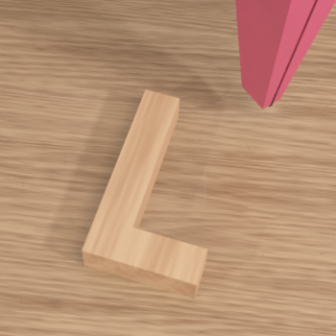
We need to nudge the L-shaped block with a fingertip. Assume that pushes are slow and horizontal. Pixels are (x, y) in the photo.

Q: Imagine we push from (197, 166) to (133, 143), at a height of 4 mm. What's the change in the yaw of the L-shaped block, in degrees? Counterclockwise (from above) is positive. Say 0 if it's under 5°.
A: 26
